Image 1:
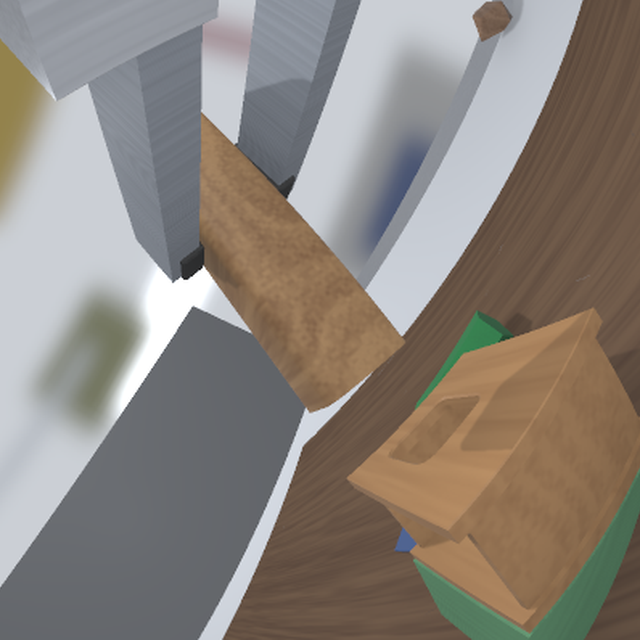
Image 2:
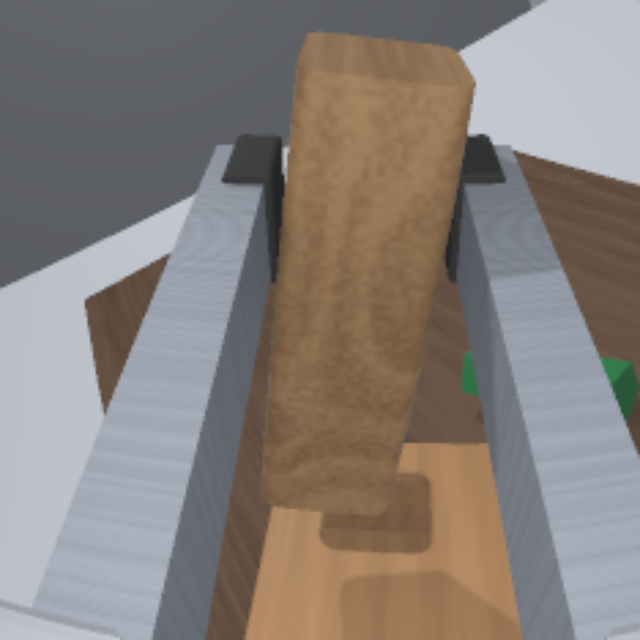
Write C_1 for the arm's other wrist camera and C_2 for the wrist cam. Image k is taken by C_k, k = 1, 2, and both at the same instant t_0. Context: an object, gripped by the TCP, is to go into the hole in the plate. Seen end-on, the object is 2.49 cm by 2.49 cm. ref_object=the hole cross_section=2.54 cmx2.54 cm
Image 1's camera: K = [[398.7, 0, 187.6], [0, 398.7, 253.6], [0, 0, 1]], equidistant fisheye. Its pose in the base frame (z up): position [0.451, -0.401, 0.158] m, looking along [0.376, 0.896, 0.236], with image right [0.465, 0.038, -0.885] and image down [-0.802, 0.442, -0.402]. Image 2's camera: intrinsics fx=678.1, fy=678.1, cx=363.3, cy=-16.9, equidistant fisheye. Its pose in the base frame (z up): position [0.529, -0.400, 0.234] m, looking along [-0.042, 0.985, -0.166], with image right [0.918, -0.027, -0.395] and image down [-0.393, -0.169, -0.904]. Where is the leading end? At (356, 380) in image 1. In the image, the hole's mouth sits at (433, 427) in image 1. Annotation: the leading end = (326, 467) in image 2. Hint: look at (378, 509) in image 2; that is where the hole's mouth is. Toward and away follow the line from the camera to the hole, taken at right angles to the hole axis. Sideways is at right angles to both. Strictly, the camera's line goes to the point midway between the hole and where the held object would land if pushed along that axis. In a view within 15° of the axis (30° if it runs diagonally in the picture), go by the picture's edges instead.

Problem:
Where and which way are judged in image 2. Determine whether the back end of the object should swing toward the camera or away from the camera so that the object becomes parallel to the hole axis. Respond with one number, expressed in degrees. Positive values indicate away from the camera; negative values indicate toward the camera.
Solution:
-4
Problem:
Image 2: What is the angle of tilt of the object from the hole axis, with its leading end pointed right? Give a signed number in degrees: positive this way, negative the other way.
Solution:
-5
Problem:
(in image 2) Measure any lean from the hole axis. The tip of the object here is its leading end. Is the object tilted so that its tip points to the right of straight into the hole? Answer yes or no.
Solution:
no
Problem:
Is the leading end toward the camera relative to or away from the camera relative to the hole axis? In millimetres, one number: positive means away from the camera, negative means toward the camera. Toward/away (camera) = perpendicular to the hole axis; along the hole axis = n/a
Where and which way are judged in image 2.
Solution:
-8.9
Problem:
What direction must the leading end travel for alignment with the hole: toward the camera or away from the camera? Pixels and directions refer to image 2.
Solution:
Away
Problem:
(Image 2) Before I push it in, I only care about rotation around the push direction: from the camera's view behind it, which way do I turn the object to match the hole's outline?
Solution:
Clockwise
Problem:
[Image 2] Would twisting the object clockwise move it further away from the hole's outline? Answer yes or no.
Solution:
No
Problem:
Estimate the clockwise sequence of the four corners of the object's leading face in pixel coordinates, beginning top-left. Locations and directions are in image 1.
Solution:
(307, 414), (373, 361), (410, 338), (331, 405)
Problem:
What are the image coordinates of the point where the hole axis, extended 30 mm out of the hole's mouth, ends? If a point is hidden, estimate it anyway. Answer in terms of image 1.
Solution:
(371, 351)
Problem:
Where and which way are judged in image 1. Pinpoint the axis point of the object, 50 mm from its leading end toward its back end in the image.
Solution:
(242, 233)
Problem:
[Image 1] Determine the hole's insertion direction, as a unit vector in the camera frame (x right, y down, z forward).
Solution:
[0.60, 0.72, -0.34]
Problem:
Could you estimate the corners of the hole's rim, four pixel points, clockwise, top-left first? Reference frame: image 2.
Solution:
(330, 467), (431, 472), (432, 552), (319, 546)
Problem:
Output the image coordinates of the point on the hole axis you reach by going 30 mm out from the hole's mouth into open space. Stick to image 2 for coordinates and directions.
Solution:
(385, 435)
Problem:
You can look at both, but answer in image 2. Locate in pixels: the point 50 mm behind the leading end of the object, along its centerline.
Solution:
(355, 274)
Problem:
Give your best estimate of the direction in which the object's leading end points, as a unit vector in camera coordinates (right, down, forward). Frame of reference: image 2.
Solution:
[-0.12, 0.98, 0.13]
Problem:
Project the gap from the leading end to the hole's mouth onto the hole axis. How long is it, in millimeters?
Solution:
28.9 mm
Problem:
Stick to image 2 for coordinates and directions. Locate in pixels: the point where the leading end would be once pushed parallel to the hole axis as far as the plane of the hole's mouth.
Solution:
(326, 535)
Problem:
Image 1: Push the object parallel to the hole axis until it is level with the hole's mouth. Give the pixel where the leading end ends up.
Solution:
(421, 459)
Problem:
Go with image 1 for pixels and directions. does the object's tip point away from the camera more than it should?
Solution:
no
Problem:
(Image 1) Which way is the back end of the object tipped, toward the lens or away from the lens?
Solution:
Away from the lens
